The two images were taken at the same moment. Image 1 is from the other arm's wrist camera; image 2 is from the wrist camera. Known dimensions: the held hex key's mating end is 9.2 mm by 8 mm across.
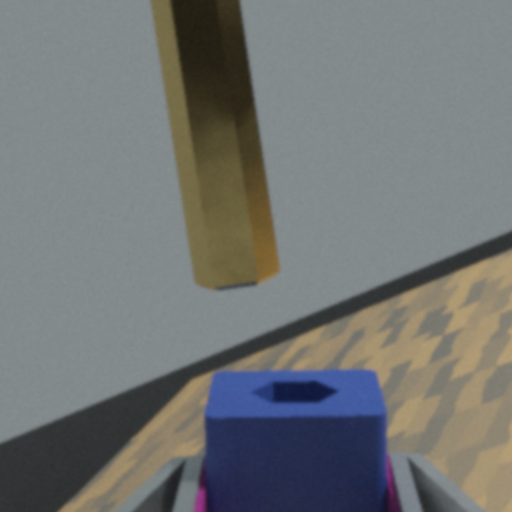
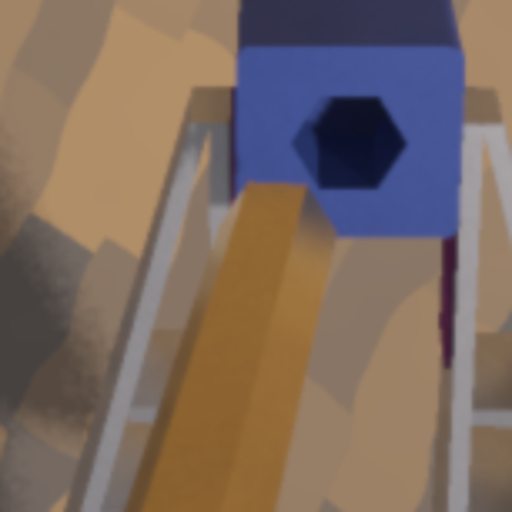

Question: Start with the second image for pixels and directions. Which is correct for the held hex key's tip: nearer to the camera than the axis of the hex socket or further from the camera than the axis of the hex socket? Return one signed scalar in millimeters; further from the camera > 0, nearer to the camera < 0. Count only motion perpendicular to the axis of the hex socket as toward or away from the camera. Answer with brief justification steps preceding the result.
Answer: The second image: leading end at (278, 226), hex socket at (349, 143)
The first image: leading end at (238, 281), hex socket at (295, 391)
Let g be the gap along the axis, d the offset away from the second image's camera, and s the offset to the right in the second image
s ≈ -5.9 mm
In the second image it looks 6.0 mm out along the axis: 0.41 g + 0.91 d + 0.04 s = 6.0
In the first image it looks 11.5 mm out along the axis: 0.96 g - 0.28 d + 0.01 s = 11.5
Solving: g = 12.4 mm, d = 1.3 mm
=> +1.3

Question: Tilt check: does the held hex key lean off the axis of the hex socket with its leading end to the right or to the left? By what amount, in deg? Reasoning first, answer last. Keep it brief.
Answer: Leading end at (278, 226)
30 mm back along its center line: (220, 434)
If it were straight, that would be at (280, 431)
The difference has a component of 59.9 px to the left
At about 15.41 px/mm, that's 59.9 / 15.41 = 3.9 mm
Its tail end leans asin(3.9 / 30) = 7° that way, so its leading end points to the right
=> right, 7°

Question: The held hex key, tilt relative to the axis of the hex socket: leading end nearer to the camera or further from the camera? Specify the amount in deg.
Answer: 0°
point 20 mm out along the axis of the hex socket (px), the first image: (292, 207)
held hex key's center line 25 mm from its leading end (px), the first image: (202, 46)
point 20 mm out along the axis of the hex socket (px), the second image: (358, 253)
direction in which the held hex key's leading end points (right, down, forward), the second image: [0.15, -0.35, 0.92]
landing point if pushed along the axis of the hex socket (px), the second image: (278, 159)
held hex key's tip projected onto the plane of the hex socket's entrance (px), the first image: (240, 396)
